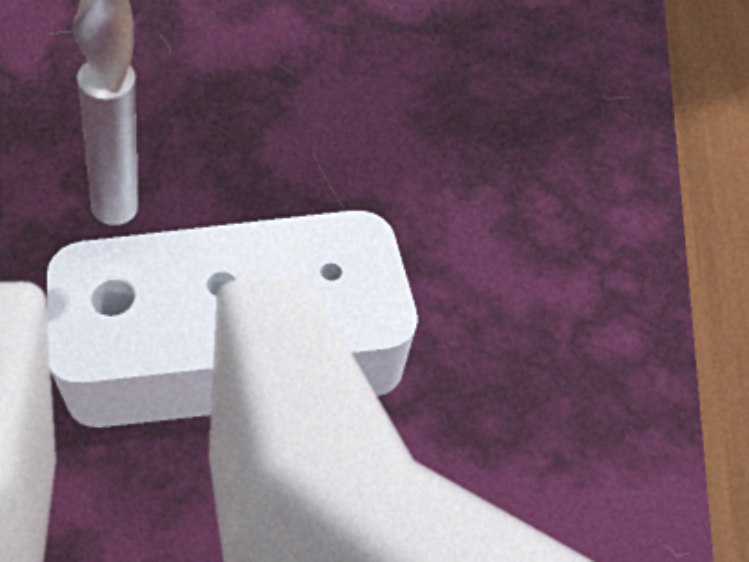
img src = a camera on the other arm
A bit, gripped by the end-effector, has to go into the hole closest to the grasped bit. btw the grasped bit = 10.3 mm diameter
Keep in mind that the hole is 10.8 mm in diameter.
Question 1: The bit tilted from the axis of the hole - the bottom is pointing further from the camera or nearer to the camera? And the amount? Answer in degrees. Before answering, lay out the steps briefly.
Bottom at (114, 208)
50 mm back along its center line: (103, 38)
If it were straight, that would be at (70, 22)
The difference has a component of 20.1 px nearer to the camera
At about 3.72 px/mm, that's 20.1 / 3.72 = 5.4 mm
Its upper end leans asin(5.4 / 50) = 6° that way, so its bottom points further from the camera
Answer: 6° further

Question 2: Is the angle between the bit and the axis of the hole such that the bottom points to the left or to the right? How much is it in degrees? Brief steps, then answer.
Bottom at (114, 208)
50 mm back along its center line: (103, 38)
If it were straight, that would be at (70, 22)
The difference has a component of 27.5 px to the right
At about 5.84 px/mm, that's 27.5 / 5.84 = 4.7 mm
Its upper end leans asin(4.7 / 50) = 5° that way, so its bottom points to the left
Answer: 5° left

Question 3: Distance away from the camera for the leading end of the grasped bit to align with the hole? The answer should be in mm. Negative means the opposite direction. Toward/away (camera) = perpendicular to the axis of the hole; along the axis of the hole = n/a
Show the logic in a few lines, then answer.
Bottom at (114, 208), hole at (112, 296)
Gap along the axis ≈ 27.6 mm
Pushed straight in, it lands at (131, 278)
Its miss has a component of 12.4 px further from the camera
Scale that way ≈ 3.27 px/mm
Offset = 12.4 / 3.27 = 3.8 mm
Answer: -3.8

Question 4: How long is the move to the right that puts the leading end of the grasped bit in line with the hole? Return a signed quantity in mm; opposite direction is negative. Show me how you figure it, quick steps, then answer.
Bottom at (114, 208), hole at (112, 296)
Gap along the axis ≈ 27.6 mm
Pushed straight in, it lands at (131, 278)
Its miss has a component of 22.9 px to the right
Scale that way ≈ 4.03 px/mm
Offset = 22.9 / 4.03 = 5.7 mm
Answer: -5.7
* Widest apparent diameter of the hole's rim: 44 px
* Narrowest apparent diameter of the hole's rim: 36 px
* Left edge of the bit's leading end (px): (96, 211)
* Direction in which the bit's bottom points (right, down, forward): [-0.05, 0.50, 0.86]
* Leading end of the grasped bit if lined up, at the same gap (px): (93, 227)
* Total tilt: 8°
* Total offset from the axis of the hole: 6.8 mm
